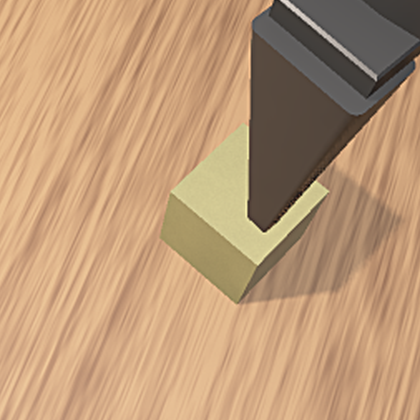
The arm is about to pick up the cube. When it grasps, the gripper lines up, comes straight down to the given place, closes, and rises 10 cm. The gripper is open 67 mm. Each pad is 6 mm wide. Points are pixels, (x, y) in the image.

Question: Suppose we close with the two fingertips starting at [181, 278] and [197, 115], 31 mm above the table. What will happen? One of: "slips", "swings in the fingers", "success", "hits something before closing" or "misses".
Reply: slips
